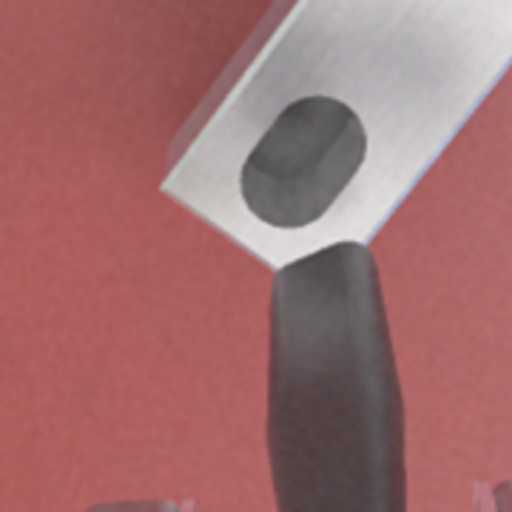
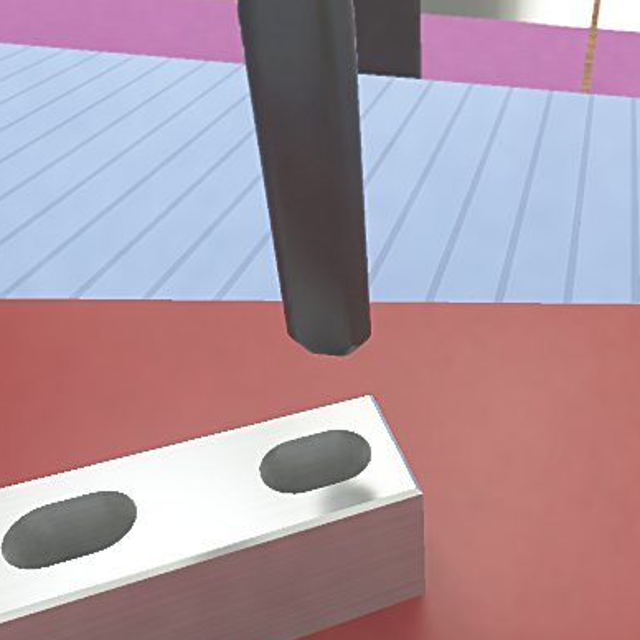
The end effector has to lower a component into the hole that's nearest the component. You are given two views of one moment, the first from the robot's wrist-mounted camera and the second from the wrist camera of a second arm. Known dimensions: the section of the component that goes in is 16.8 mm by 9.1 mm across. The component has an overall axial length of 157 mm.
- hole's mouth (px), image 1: (303,163)
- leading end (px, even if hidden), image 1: (322,270)
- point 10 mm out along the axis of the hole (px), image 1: (305,177)
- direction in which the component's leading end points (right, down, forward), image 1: [0.07, -0.31, 0.95]
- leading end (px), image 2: (330,347)
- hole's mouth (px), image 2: (316,460)
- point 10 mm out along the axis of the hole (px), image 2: (310,425)
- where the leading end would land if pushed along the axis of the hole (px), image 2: (341,423)
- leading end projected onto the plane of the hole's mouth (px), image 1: (317,233)

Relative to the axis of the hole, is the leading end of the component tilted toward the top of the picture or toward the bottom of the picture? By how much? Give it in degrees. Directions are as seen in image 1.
1.0° up

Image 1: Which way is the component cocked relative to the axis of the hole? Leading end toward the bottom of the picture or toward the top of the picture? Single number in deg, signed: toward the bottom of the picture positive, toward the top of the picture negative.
-1.0

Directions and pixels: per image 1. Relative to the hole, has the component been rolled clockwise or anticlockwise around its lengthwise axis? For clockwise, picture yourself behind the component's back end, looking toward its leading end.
clockwise

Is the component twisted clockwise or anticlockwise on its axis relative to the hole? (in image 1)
clockwise

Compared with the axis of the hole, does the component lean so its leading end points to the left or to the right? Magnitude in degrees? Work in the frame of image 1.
1.0° right

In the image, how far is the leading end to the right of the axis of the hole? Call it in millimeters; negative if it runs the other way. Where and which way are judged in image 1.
+3

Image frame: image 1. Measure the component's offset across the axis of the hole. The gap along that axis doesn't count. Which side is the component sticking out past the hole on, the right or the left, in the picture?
right

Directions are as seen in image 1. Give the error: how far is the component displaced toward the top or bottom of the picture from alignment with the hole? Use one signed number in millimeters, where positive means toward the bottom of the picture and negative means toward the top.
+12 mm

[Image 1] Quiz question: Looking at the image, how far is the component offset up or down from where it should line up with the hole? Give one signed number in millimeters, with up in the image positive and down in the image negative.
-12 mm

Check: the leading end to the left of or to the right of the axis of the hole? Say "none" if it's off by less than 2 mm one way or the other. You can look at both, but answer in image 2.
right
